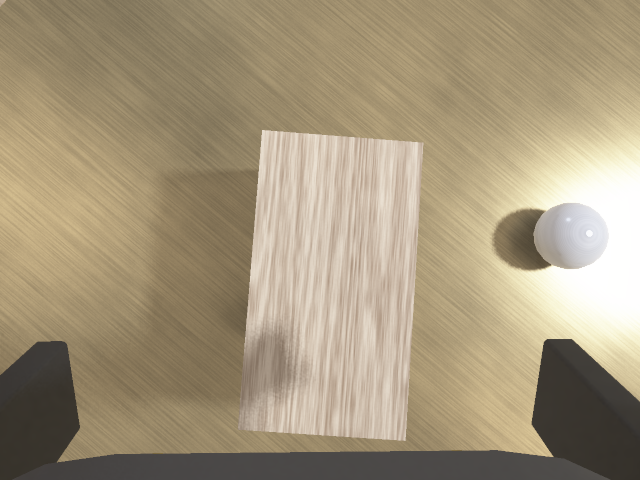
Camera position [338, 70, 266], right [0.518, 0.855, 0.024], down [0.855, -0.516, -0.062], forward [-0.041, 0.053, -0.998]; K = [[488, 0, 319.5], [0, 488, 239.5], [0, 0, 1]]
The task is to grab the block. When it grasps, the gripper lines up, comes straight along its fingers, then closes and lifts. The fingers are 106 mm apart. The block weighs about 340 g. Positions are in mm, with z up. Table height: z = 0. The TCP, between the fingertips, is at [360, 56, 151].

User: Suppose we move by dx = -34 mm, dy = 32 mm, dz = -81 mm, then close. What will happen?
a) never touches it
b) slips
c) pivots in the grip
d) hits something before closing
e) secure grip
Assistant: e

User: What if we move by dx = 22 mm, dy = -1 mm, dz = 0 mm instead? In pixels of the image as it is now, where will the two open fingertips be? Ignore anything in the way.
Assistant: [119, 468] and [581, 463]

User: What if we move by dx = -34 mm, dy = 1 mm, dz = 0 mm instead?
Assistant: [8, 253] and [462, 253]

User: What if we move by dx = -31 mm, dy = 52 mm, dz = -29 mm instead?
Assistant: [226, 176] and [578, 178]

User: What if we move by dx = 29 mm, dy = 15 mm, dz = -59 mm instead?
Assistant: [236, 393] and [536, 391]

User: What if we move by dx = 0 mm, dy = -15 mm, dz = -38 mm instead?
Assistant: [92, 381] and [437, 379]

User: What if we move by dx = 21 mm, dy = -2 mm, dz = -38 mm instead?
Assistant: [163, 417] and [509, 414]

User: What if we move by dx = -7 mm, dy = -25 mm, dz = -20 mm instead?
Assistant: [17, 393] and [411, 390]

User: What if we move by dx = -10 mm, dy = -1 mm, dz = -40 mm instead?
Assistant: [118, 327] and [457, 326]
